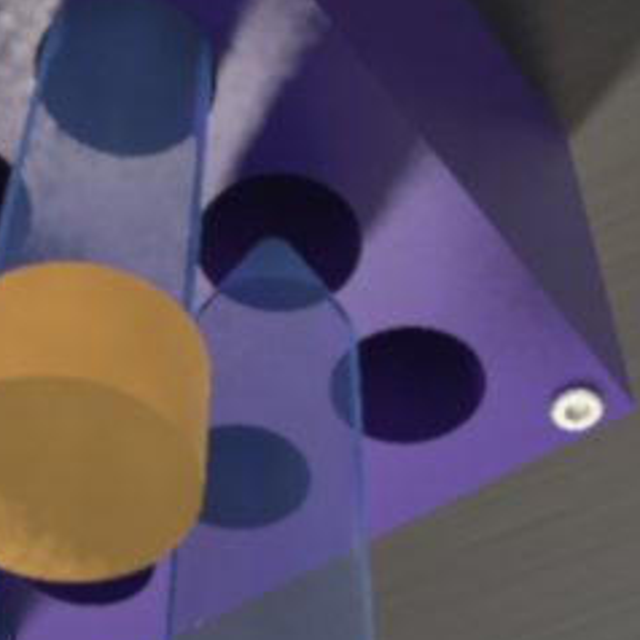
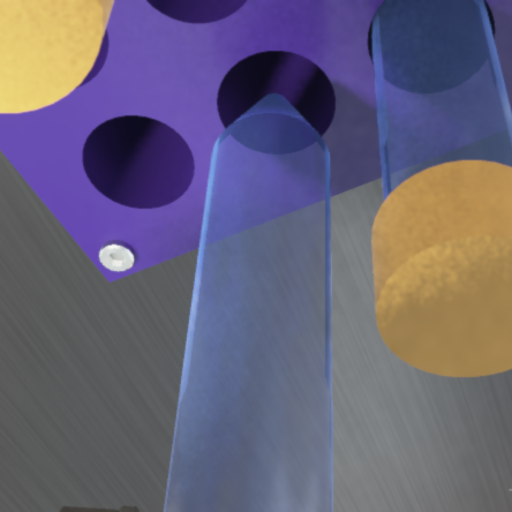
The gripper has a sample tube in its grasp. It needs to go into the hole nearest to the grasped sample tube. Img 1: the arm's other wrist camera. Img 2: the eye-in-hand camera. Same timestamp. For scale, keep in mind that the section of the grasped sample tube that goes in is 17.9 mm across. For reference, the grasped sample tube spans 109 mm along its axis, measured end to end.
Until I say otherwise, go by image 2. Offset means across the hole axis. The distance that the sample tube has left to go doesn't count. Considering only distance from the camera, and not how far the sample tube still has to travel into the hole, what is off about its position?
It is too close to the camera

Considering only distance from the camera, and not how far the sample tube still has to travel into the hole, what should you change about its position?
Move it farther from the camera
